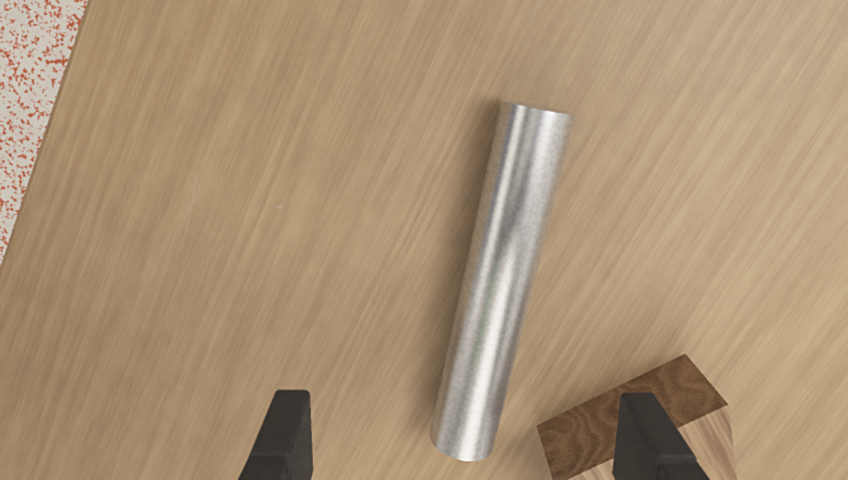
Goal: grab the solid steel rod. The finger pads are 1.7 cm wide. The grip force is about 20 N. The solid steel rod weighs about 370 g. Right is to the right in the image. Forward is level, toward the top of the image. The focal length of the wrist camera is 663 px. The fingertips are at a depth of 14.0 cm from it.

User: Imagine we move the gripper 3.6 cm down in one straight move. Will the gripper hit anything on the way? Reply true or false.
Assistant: false

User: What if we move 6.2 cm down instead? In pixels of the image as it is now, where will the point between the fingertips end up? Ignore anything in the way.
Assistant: [451, 315]

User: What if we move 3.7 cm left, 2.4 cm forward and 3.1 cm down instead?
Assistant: [308, 274]

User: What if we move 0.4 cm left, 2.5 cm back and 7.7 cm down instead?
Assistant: [435, 366]

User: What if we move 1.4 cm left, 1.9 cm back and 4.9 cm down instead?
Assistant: [403, 392]

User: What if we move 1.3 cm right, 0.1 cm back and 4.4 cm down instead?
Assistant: [501, 344]

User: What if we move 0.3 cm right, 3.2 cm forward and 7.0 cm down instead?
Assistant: [461, 206]
